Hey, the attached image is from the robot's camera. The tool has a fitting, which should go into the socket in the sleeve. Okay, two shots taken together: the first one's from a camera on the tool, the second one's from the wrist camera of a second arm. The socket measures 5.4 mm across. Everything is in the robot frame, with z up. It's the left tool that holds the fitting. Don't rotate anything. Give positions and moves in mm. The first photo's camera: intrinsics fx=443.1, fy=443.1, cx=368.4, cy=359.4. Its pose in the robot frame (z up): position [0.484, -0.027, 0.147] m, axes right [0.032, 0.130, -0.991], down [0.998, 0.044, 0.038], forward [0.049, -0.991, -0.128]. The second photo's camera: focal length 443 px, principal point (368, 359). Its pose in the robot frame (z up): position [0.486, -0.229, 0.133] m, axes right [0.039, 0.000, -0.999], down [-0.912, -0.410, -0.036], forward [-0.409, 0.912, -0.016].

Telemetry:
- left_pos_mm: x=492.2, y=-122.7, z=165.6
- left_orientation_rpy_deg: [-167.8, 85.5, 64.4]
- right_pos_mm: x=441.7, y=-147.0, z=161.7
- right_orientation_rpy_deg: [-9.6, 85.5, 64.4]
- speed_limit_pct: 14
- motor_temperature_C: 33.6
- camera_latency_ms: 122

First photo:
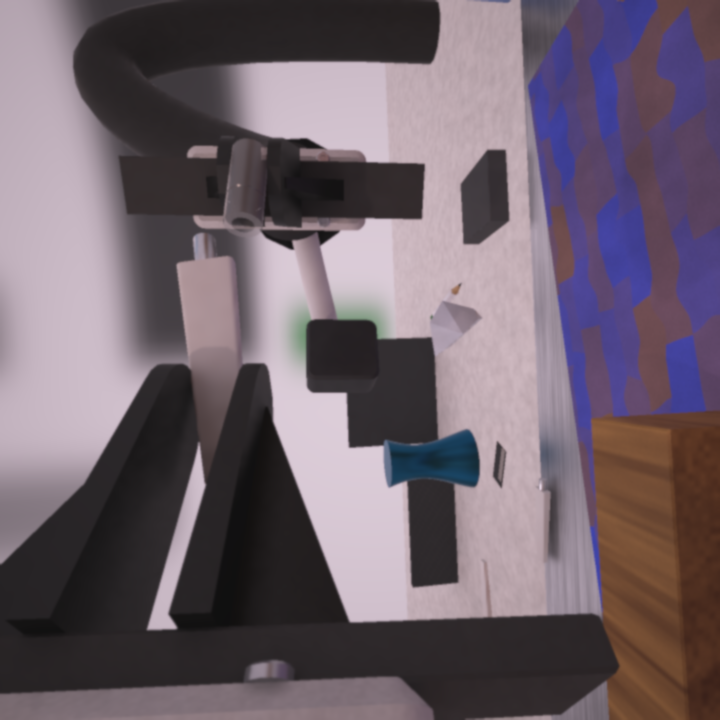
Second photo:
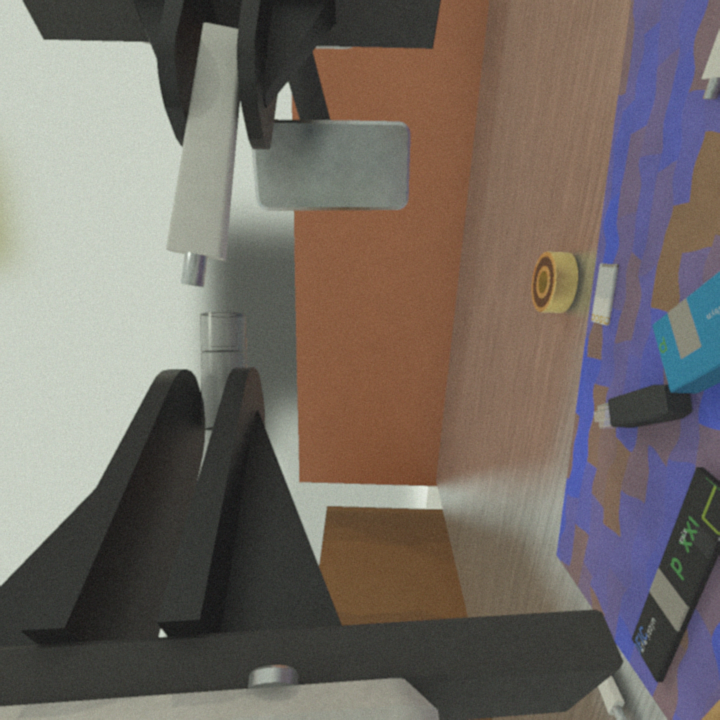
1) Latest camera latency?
122 ms
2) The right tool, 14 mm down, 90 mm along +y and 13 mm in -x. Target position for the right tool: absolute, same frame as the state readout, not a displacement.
x=428.7, y=-57.0, z=147.7
